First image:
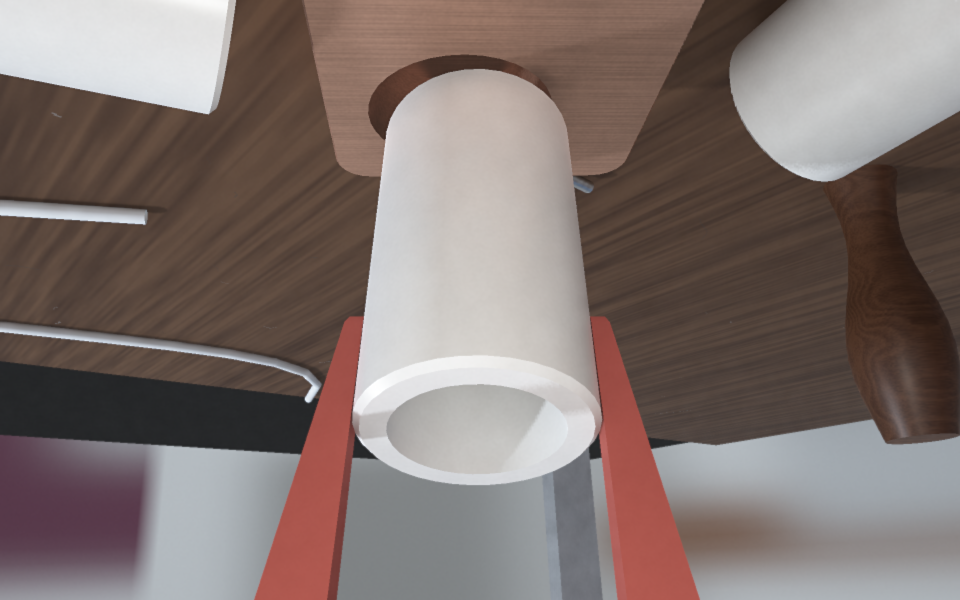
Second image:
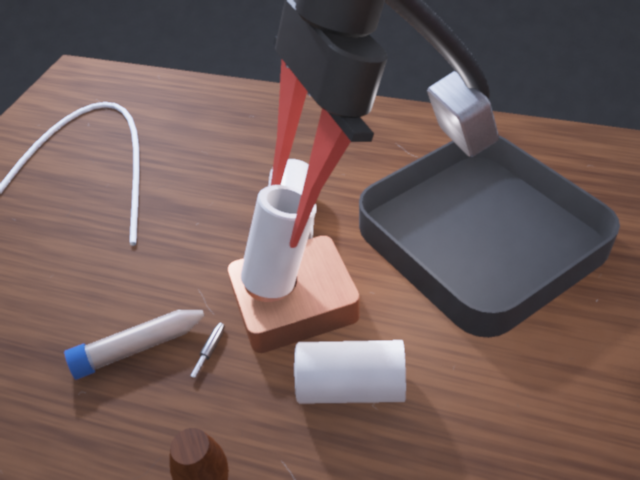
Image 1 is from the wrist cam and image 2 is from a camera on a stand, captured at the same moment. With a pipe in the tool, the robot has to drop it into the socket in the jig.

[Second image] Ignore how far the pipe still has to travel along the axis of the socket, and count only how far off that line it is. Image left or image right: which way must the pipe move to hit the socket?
Image right

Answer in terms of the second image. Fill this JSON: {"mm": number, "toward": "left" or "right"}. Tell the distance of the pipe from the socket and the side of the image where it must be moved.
{"mm": 2.2, "toward": "right"}

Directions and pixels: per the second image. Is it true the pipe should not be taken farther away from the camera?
No

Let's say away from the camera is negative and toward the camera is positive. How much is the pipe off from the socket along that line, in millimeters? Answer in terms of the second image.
+3.8 mm

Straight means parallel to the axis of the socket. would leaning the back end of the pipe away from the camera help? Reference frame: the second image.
no

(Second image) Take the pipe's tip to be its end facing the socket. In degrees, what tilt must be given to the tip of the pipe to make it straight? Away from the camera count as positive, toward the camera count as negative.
+6.7°

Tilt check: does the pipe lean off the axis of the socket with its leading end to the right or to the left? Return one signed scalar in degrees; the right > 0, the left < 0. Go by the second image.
-18.5

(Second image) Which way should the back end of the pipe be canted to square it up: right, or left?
It should be canted left.

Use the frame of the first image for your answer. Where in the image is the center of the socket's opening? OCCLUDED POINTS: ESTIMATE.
(460, 114)

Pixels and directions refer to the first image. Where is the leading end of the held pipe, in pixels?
(477, 148)

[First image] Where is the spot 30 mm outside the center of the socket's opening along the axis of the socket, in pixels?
(465, 242)

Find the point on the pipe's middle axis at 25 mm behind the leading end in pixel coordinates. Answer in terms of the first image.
(477, 231)

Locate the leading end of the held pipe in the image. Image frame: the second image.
(267, 279)

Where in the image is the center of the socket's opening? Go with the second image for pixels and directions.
(270, 280)

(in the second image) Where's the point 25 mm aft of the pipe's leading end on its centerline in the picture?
(274, 252)

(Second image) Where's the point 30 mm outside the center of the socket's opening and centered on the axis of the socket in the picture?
(265, 253)

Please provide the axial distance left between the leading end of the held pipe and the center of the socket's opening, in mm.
6.7

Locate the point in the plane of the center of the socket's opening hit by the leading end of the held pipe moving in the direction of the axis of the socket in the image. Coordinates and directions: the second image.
(268, 285)

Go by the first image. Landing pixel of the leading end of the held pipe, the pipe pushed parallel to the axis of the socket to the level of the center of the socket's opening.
(475, 121)

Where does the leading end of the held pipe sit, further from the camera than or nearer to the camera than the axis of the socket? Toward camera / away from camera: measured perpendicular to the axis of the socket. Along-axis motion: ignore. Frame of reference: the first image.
Further
